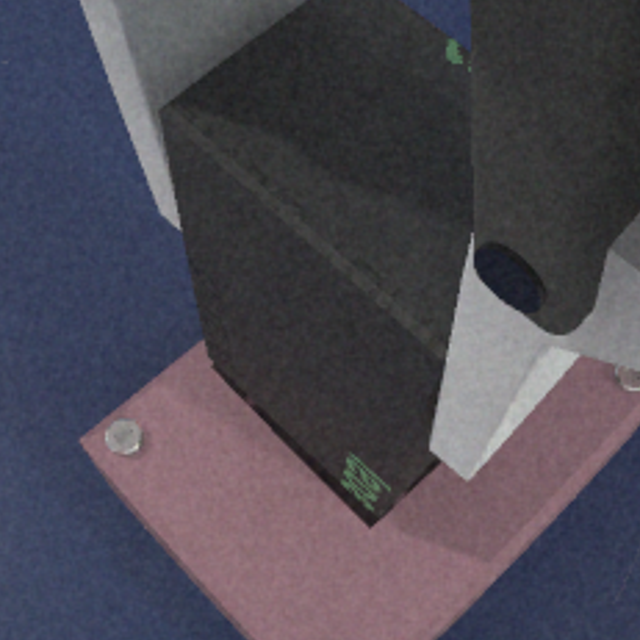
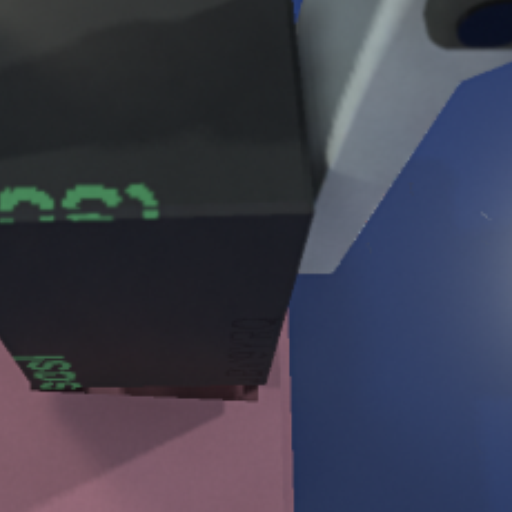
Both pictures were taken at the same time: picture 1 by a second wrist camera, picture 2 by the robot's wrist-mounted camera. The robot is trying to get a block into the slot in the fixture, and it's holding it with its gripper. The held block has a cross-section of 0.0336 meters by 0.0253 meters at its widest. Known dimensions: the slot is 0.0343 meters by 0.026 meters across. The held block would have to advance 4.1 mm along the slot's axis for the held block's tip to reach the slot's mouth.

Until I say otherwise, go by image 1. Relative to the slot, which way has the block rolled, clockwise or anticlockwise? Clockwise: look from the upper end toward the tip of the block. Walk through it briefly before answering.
Across its tip, its midline runs from [273, 305] to [435, 451]
Matched to the slot, that would run from [277, 302] to [431, 455]
So it's rolled about 3° anticlockwise
So: anticlockwise

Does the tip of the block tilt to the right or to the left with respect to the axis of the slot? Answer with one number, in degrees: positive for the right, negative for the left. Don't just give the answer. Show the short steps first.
Tip at [352, 377]
50 mm back along its center line: [383, 199]
If it were straight, that would be at [364, 172]
The difference has a component of 20.6 px to the right
At about 10.23 px/mm, that's 20.6 / 10.23 = 2.0 mm
Its upper end leans asin(2.0 / 50) = 2° that way, so its tip points to the left
So: -2

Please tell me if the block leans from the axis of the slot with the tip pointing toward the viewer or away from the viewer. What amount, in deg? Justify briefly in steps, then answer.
If it were straight, the block would be seen about 24° from end-on
It's seen about 20° from end-on
Its upper end leans 24 - 20 = 4° toward the viewer, so its tip points away from the viewer
So: away, 4°

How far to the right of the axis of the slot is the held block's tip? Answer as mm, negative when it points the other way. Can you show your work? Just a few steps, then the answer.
Tip at [352, 377], slot at [352, 388]
Gap along the axis ≈ 4.1 mm
Pushed straight in, it lands at [351, 388]
Its miss has a component of 0.5 px to the left
Scale that way ≈ 6.76 px/mm
Offset = 0.5 / 6.76 = 0.1 mm
So: -0.1
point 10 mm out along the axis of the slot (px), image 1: [353, 360]
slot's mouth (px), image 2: [147, 312]
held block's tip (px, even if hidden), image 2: [148, 304]
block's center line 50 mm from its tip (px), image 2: [124, 147]
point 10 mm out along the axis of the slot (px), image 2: [148, 292]
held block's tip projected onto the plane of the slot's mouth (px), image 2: [147, 312]

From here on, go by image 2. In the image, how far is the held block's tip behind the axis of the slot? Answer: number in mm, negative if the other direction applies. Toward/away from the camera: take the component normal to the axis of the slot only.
0.0

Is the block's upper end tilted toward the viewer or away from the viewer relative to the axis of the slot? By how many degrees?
away, 1°
